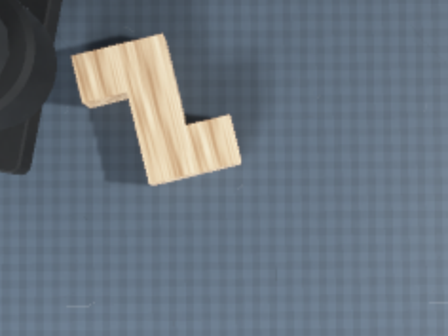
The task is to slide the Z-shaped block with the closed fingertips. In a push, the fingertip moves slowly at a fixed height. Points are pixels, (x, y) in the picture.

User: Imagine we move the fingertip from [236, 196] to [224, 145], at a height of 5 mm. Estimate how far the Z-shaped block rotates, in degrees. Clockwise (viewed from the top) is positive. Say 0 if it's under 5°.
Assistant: -19
